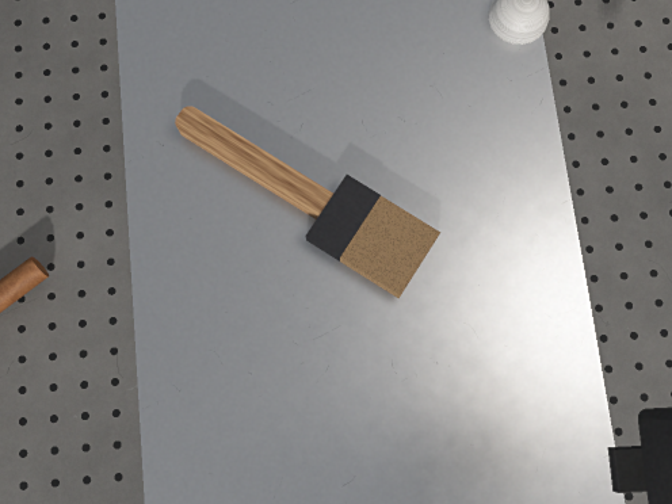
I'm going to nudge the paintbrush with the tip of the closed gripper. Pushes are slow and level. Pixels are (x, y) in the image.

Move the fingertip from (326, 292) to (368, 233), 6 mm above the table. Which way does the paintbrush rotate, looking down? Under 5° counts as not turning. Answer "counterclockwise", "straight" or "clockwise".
counterclockwise

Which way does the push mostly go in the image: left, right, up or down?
up
